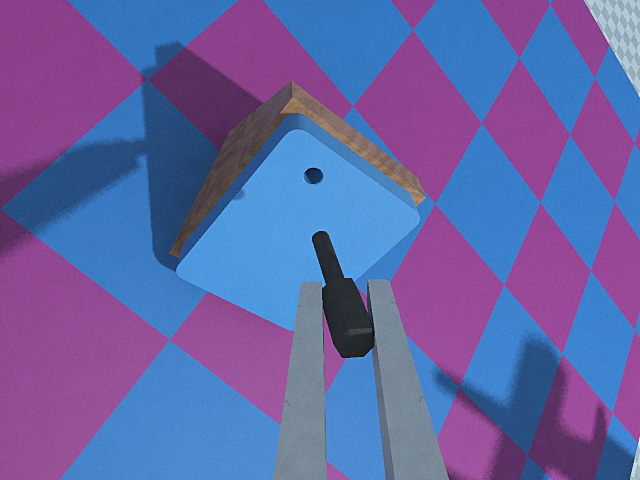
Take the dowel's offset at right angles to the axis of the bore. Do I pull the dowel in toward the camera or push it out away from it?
Pull it in toward the camera, 4 mm.
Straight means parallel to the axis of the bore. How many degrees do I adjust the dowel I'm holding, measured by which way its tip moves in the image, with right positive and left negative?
8°
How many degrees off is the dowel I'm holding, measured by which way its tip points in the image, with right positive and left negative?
-8°
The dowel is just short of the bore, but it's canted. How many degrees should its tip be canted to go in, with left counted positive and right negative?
-8°
